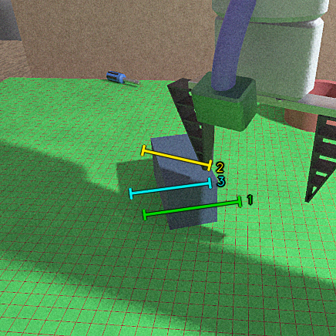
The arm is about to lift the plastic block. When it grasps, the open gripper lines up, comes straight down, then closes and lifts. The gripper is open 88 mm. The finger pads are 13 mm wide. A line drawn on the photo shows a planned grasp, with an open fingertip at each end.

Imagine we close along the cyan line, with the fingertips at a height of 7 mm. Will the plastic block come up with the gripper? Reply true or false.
true
